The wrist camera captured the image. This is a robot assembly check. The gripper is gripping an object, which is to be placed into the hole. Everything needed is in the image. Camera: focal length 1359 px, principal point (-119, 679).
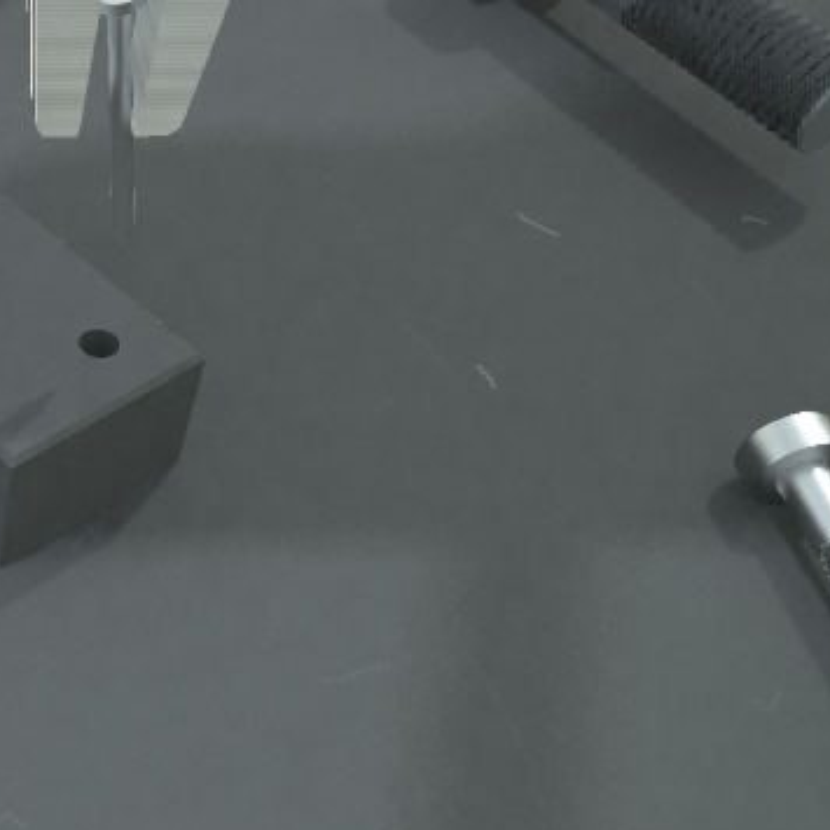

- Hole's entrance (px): (99, 343)
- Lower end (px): (123, 252)
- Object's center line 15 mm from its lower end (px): (121, 117)
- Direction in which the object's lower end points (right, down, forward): [0.16, 0.51, 0.85]
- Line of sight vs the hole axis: 49 degrees
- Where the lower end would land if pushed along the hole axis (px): (107, 336)
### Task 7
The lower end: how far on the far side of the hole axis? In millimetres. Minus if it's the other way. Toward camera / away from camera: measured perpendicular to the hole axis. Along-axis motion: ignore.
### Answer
1.2
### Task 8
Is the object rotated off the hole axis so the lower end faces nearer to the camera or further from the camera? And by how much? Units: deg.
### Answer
5 degrees further
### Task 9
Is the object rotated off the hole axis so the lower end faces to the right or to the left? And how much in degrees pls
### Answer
9 degrees right
